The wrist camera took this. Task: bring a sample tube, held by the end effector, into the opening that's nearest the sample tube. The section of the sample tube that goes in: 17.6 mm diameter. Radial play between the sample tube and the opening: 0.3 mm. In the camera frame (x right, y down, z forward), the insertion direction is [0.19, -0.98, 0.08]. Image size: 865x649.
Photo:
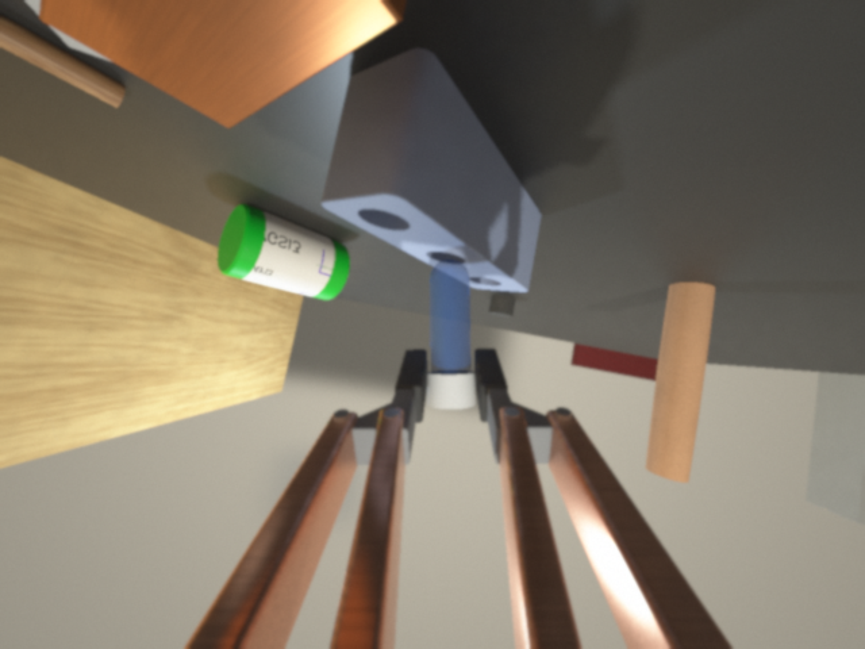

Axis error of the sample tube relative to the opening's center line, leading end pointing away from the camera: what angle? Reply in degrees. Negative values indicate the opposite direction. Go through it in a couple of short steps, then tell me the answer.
If it were straight, the sample tube would be seen about 75° from end-on
It's seen about 76° from end-on
Its tail end leans 76 - 75 = 1° away from the camera, so its leading end points towards the camera
=> -1
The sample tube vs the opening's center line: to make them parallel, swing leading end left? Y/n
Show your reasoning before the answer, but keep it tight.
Leading end at [449, 260]
50 mm back along its center line: [450, 371]
If it were straight, that would be at [428, 369]
The difference has a component of 22.8 px right
At about 2.26 px/mm, that's 22.8 / 2.26 = 10.1 mm
Its tail end leans asin(10.1 / 50) = 12° that way, so its leading end points left
=> no
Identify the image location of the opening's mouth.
[446, 258]
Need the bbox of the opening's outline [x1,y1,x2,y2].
[426, 251, 465, 264]
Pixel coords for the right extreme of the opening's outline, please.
[465, 261]
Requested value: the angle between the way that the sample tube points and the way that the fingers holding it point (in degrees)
67 deg
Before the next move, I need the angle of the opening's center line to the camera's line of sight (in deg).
75 deg
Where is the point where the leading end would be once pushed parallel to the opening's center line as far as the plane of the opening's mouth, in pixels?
[449, 259]
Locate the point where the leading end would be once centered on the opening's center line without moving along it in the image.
[445, 259]
